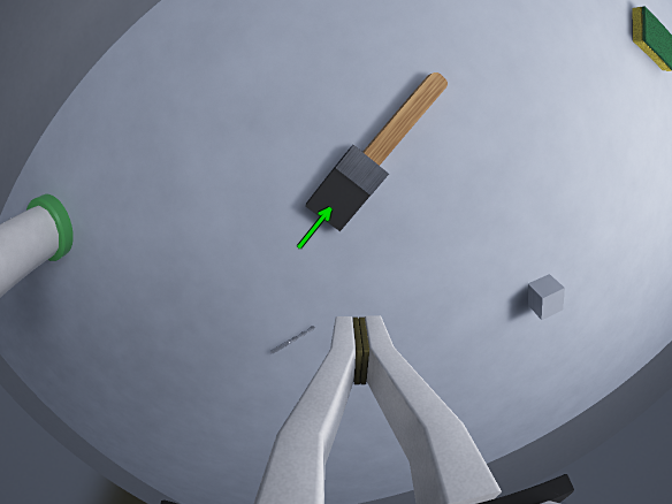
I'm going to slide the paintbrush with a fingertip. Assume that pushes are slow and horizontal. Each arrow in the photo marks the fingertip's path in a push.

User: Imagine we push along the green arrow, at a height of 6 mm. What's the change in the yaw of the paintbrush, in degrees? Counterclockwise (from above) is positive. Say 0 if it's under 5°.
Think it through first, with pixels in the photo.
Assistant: The push goes from [299, 246] to [329, 209].
In the photo, it goes mostly up.
The center of mass is at [371, 158].
The push's line passes through the center of mass.
Pushing up, through the center of mass, slides it with almost no turn.
Answer: 0
